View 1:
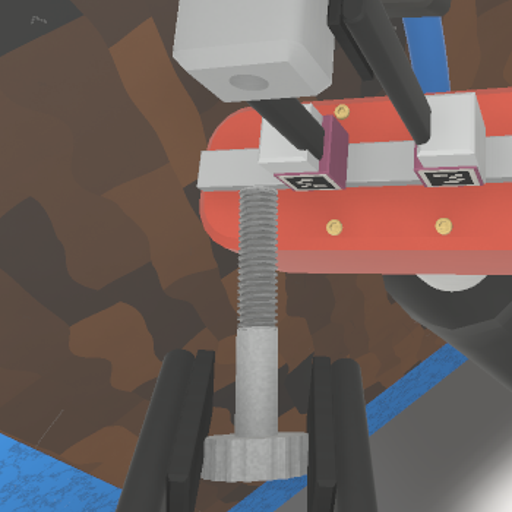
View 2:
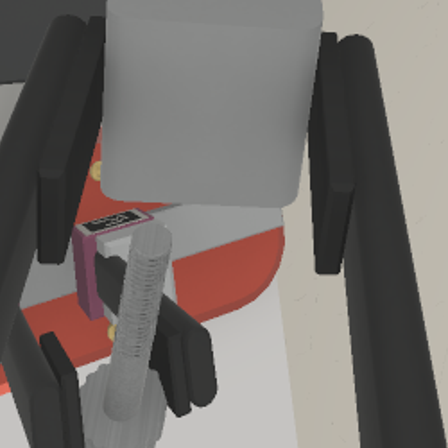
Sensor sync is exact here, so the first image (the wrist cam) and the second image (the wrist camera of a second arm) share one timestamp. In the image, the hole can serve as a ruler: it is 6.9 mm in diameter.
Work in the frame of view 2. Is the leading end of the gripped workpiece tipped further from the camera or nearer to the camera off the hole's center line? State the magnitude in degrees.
1° nearer
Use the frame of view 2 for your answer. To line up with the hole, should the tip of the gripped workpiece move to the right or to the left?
Right
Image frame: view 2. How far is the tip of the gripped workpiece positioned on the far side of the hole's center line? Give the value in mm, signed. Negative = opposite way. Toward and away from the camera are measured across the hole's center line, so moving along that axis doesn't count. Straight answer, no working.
7.0
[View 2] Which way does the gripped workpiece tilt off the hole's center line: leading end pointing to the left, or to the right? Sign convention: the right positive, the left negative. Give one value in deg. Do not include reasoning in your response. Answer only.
5
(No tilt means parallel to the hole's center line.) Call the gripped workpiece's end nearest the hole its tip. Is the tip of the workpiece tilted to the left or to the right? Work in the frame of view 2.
The tip is tilted to the right.
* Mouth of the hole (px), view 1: [249, 82]
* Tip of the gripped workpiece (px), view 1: [258, 191]
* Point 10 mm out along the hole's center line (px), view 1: [243, 138]
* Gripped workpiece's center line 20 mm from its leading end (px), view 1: [257, 326]
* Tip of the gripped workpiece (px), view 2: [152, 238]
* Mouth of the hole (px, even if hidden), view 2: [208, 158]
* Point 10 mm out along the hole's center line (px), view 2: [203, 219]
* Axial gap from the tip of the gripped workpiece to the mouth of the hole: 21.2 mm
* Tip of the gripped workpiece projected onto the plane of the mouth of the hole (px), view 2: [160, 119]
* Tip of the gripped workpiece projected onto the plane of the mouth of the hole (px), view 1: [270, 62]
